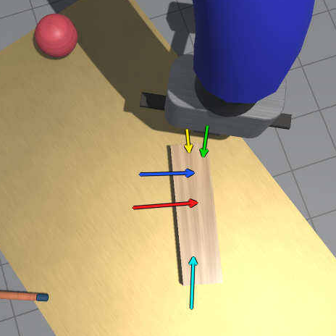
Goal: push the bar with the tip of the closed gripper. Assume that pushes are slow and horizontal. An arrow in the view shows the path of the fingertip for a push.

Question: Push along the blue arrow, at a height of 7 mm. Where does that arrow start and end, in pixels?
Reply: From [140, 174] to [192, 172]

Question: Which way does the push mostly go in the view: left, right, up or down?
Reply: right

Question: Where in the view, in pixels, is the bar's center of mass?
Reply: [195, 212]

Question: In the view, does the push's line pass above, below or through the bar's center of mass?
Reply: Above it

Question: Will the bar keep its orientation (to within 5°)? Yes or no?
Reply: No
